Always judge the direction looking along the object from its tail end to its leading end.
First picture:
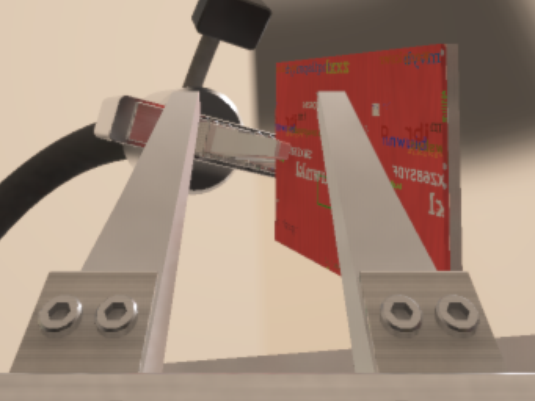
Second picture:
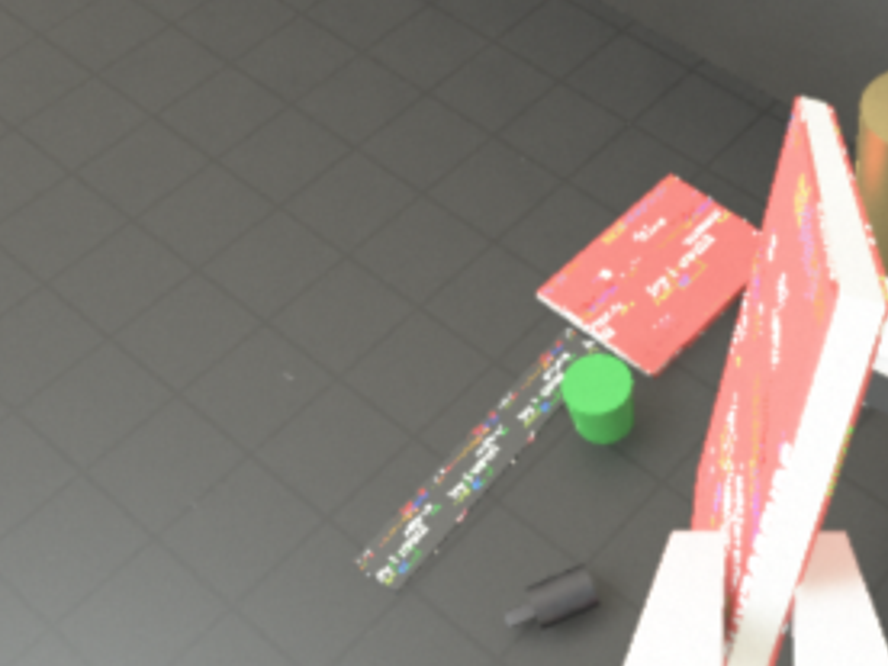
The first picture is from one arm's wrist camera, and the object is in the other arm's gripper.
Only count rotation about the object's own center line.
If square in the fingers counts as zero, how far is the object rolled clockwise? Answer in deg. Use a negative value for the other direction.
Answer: 14
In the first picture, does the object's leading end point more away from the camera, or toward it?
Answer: toward
